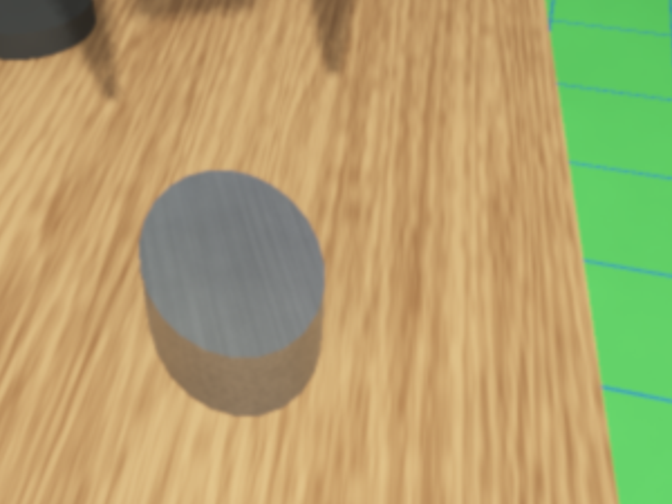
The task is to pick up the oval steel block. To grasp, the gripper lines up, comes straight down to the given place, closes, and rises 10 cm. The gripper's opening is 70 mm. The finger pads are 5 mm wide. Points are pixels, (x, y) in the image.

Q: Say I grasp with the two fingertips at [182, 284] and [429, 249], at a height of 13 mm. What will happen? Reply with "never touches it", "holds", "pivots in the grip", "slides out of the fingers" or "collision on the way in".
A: collision on the way in
